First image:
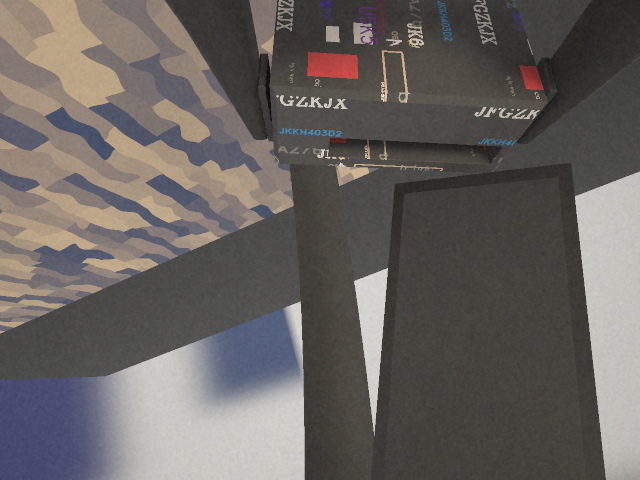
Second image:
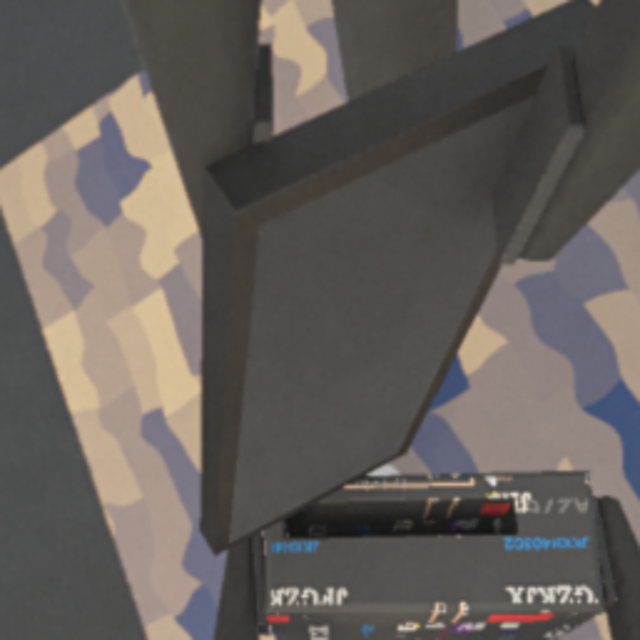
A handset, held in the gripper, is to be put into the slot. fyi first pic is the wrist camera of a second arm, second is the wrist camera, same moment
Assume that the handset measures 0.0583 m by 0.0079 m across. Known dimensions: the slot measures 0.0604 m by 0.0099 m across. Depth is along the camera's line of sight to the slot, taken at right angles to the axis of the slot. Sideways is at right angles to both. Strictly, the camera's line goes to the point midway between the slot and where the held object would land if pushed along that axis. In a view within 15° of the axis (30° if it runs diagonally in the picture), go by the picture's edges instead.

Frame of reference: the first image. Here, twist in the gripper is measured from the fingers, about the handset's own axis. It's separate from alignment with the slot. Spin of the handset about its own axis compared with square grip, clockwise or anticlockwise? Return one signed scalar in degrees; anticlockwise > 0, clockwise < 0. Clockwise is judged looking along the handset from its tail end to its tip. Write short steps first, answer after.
Across its tip, its midline runs from (397, 188) to (570, 168)
Square in the fingers, that would run from (396, 167) to (554, 191)
So it's rolled about 30° anticlockwise
Answer: 30
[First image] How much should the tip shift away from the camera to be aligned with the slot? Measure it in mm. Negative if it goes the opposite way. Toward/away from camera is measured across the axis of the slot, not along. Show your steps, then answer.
The first image: tip at (475, 179), slot at (413, 151)
The second image: tip at (304, 492), slot at (397, 518)
Let g be the gap along the axis, d the offset away from the first image's camera, and s the offset to the right in the first image
s ≈ 19.4 mm
In the first image it looks 13.5 mm out along the axis: 0.79 g + 0.61 d - 0.05 s = 13.5
In the second image it looks -24.7 mm across the axis (right is positive): -0.66 d - 0.75 s = -24.7
Solving: g = 6.4 mm, d = 15.4 mm
Answer: -15.4
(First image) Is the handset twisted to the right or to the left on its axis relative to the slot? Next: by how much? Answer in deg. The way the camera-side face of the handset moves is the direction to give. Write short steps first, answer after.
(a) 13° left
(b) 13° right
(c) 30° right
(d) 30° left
Across its tip, its midline runs from (397, 188) to (570, 168)
Matched to the slot, that would run from (396, 167) to (554, 191)
So it's rolled about 30° to the left
Answer: d
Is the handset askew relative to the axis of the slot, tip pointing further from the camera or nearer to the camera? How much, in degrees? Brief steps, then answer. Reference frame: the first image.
If it were straight, the handset would be seen about 58° from end-on
It's seen about 59° from end-on
Its tail end leans 59 - 58 = 1° further from the camera, so its tip points nearer to the camera
Answer: nearer, 1°
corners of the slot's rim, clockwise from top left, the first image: (330, 138), (502, 147), (489, 164), (327, 156)
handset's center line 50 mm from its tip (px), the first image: (476, 315)
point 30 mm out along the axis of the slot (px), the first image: (422, 226)
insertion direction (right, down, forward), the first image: [0.01, -0.90, 0.43]
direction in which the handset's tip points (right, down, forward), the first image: [0.14, -0.92, 0.36]
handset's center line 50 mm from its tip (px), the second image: (329, 407)
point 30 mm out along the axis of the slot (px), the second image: (406, 485)
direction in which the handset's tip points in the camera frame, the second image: [0.01, 0.36, 0.93]
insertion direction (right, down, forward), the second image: [0.14, 0.28, 0.95]
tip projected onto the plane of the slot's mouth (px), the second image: (305, 499)
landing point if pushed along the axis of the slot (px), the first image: (472, 164)
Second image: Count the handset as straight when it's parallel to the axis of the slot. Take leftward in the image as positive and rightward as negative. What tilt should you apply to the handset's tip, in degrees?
-7°
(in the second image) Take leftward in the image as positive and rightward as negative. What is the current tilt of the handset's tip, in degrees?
7°
